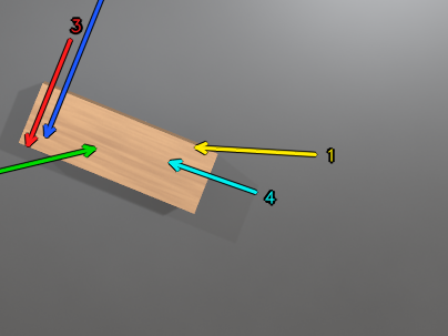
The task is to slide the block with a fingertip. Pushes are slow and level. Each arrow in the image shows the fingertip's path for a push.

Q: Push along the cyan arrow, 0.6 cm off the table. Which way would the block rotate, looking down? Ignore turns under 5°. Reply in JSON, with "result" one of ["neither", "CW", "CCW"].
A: {"result": "neither"}

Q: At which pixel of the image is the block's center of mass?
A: (116, 145)

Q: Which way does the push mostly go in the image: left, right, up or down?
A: left

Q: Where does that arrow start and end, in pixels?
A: From (255, 192) to (170, 162)
